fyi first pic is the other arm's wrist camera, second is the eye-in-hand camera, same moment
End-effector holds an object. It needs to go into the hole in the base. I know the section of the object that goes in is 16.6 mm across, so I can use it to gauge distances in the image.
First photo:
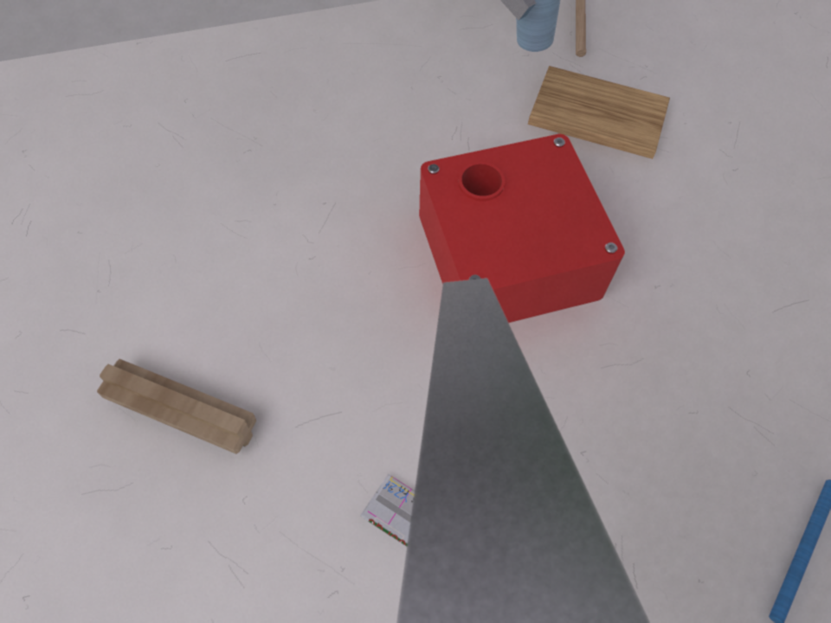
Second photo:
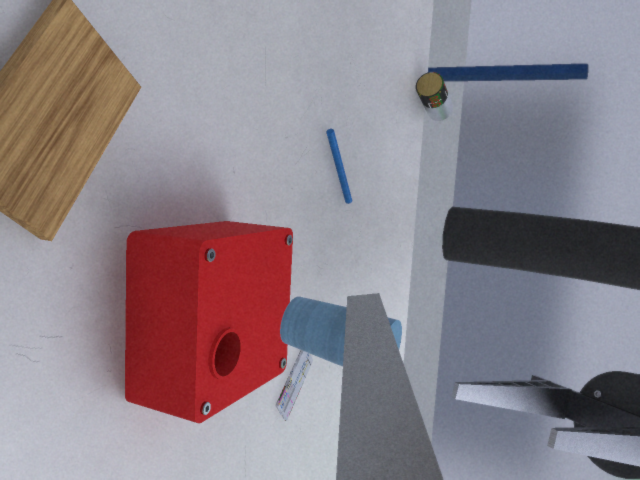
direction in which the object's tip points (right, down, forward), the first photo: [0.08, 0.47, 0.88]
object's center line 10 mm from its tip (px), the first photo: [536, 18]
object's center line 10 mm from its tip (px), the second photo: [322, 329]
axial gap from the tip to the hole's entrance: 44.1 mm
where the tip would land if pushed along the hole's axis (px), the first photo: [519, 116]
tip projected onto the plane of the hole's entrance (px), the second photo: [178, 298]
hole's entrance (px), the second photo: [228, 354]
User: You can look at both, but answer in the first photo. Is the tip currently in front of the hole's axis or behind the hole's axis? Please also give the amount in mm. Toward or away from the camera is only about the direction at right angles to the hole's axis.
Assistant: 39.6 mm behind
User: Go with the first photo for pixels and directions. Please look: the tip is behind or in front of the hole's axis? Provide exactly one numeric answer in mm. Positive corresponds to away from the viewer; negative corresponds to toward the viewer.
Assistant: 39.6
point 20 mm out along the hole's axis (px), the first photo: [486, 148]
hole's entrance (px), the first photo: [481, 179]
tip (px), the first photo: [535, 38]
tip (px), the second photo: [293, 320]
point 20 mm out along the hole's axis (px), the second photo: [271, 364]
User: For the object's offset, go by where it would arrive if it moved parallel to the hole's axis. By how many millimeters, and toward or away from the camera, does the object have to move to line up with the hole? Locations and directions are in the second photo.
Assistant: 38.2 mm away from the camera.
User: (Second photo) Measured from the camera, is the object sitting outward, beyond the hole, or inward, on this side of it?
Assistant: Inward
